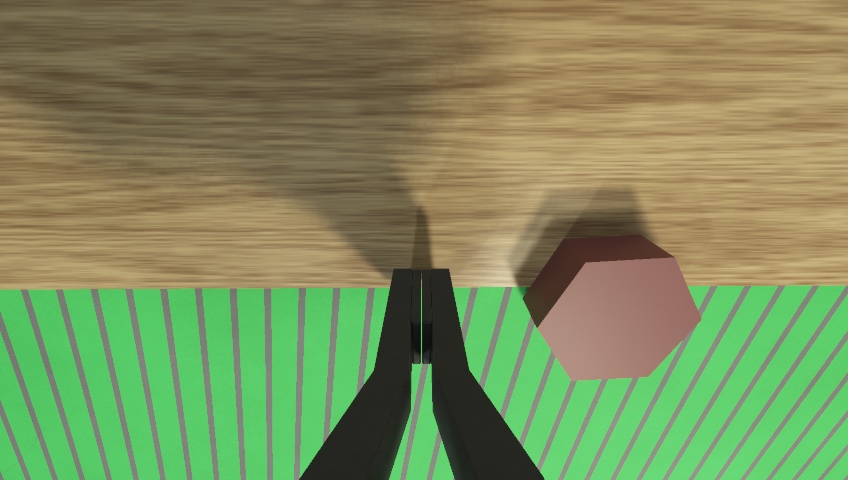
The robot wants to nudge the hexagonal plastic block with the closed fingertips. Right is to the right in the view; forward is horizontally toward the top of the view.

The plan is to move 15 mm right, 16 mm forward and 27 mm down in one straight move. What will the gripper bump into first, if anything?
The table
